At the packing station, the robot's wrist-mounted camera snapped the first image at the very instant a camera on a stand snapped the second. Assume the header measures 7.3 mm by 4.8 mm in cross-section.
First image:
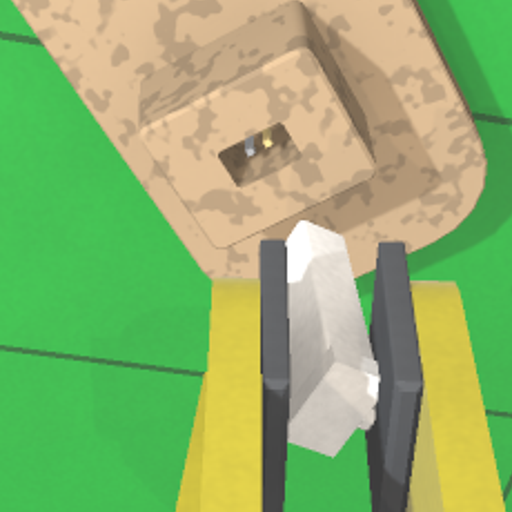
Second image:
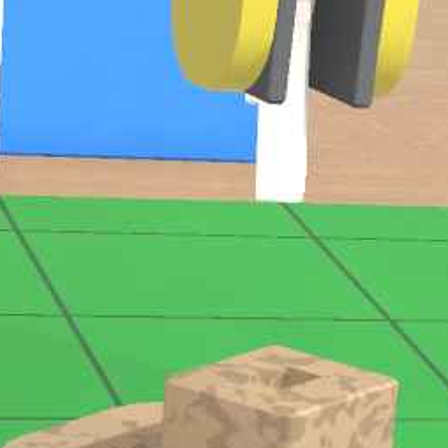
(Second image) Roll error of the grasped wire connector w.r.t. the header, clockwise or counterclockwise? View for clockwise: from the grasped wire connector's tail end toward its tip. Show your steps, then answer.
Across its tip, its midline runs from (257, 193) to (303, 195)
Matched to the header, that would run from (262, 190) to (298, 198)
So it's rolled about 33° counterclockwise
So: counterclockwise
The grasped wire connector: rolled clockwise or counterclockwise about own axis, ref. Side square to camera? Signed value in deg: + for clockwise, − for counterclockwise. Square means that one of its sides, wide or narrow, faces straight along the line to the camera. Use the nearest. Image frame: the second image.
3
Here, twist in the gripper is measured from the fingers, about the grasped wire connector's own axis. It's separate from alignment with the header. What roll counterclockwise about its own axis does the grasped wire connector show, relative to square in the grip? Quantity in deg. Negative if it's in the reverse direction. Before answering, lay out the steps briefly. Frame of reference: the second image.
Across its tip, its midline runs from (257, 193) to (303, 195)
Square in the fingers, that would run from (259, 195) to (301, 192)
So it's rolled about 28° clockwise
So: -28
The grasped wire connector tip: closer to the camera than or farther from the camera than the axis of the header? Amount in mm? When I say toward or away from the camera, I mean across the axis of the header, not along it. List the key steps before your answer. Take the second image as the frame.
The second image: tip at (280, 194), header at (283, 377)
The first image: tip at (302, 256), header at (259, 155)
Let g be the gap along the axis, d the offset away from the second image's camera, and s the offset to the right in the second image
s ≈ -1.7 mm
In the second image it looks 18.0 mm out along the axis: 0.96 g + 0.29 d = 18.0
In the first image it looks 9.0 mm out along the axis: 0.52 g + 0.73 d - 0.45 s = 9.0
Solving: g = 19.5 mm, d = -2.6 mm
So: 2.6 mm closer
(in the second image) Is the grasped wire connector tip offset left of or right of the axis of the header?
left
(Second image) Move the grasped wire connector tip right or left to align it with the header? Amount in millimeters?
1.7 mm right
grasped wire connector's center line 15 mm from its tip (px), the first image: (325, 367)
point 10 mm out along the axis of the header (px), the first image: (265, 211)
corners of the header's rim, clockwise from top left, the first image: (215, 153), (281, 120), (303, 157), (239, 189)
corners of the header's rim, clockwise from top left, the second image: (242, 379), (285, 365), (323, 376), (280, 390)
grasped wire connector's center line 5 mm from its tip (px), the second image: (282, 144)
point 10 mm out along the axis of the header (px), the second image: (290, 282)
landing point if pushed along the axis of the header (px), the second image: (265, 383)
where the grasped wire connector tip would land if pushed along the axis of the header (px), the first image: (287, 141)
